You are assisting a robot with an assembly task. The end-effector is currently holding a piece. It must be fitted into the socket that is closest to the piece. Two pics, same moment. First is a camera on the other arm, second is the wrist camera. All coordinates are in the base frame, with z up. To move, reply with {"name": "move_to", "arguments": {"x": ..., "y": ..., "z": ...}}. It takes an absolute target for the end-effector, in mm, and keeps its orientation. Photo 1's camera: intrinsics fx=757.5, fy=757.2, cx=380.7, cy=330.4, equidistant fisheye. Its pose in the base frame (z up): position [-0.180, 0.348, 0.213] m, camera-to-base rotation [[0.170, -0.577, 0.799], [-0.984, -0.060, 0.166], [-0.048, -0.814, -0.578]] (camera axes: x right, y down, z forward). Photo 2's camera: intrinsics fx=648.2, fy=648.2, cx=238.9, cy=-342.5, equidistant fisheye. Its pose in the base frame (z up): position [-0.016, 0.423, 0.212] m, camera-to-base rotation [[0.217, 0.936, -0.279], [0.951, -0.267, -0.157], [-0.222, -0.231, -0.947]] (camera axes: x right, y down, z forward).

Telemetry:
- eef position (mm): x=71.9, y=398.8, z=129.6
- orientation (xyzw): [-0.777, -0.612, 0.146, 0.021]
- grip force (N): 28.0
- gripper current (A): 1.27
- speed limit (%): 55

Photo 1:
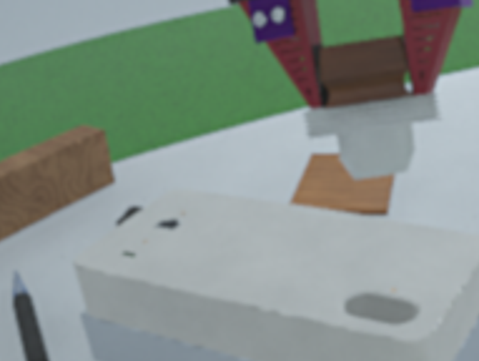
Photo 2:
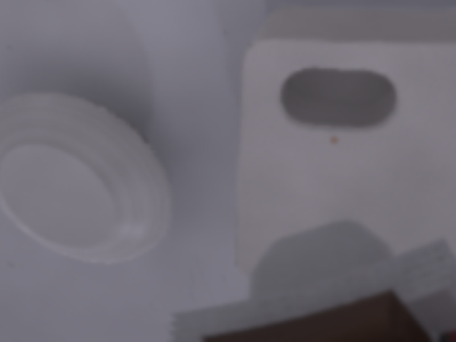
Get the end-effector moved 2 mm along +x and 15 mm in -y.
{"name": "move_to", "arguments": {"x": 73.9, "y": 383.8, "z": 129.6}}
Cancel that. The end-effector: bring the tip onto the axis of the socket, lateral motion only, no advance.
{"name": "move_to", "arguments": {"x": 62.2, "y": 399.8, "z": 129.6}}
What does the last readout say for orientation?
[-0.777, -0.612, 0.146, 0.021]
